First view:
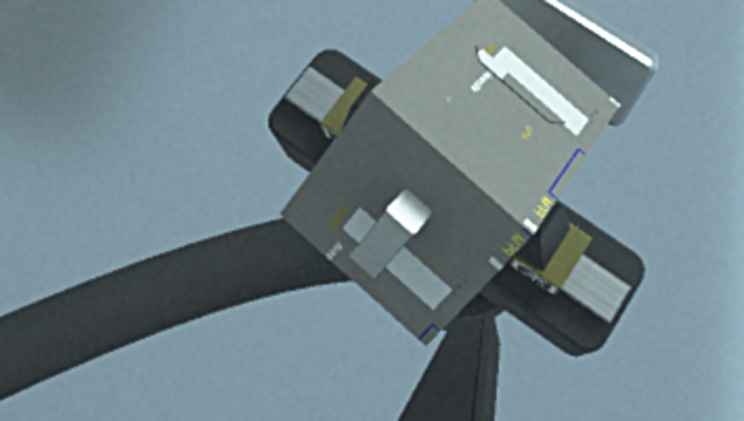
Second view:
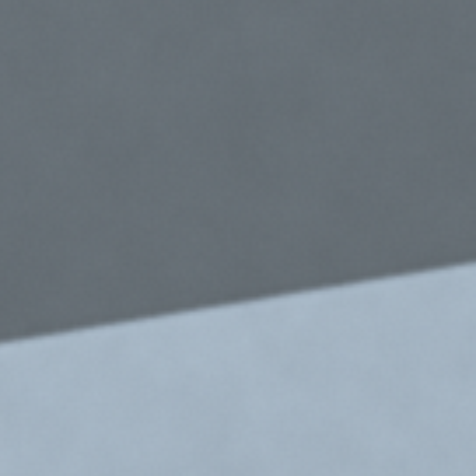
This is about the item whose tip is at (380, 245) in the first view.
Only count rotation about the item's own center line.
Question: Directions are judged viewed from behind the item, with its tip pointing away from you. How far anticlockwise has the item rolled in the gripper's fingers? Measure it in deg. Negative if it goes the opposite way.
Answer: 9
